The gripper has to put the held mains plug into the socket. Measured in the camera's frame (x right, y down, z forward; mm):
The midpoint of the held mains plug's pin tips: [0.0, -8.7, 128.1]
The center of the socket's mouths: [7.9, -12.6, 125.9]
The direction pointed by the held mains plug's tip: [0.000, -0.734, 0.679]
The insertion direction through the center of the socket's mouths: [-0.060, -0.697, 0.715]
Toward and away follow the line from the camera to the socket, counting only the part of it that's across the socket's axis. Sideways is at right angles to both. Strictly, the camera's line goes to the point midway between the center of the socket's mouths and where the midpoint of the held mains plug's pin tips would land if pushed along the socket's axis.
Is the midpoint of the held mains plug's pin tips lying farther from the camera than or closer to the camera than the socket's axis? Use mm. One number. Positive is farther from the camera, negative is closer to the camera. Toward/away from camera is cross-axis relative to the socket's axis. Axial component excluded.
3.3
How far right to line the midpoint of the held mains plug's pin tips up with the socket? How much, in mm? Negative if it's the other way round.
8.4
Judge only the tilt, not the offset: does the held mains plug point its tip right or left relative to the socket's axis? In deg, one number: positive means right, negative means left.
4
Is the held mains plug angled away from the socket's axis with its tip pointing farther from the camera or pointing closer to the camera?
Closer
